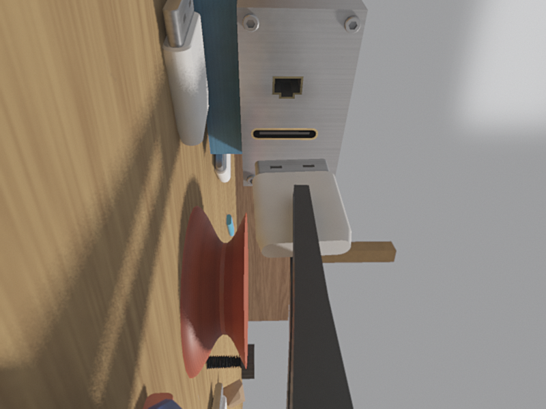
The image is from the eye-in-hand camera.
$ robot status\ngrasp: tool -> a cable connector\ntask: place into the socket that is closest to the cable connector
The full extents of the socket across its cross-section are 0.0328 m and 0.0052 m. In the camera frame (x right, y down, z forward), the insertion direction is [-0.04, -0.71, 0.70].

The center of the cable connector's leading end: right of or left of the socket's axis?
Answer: right

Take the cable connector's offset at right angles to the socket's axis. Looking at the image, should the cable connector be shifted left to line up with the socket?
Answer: Yes

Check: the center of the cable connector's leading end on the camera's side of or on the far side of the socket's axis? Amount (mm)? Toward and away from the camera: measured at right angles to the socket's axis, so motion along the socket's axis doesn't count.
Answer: camera's side, 5.5 mm

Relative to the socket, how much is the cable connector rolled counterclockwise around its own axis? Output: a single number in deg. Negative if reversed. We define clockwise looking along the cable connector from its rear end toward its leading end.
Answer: 0

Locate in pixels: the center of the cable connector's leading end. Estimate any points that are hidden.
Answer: (290, 163)

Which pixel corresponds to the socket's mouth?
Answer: (284, 134)

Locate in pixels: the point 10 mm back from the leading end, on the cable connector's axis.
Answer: (293, 178)

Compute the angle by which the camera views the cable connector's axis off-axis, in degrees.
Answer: 40 degrees

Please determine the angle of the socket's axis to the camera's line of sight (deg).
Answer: 35 degrees

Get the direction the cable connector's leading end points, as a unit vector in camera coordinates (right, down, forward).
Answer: [-0.08, -0.72, 0.69]

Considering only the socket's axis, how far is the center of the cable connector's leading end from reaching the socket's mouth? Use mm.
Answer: 31.0 mm

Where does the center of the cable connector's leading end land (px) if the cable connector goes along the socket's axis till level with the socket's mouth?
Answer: (286, 124)
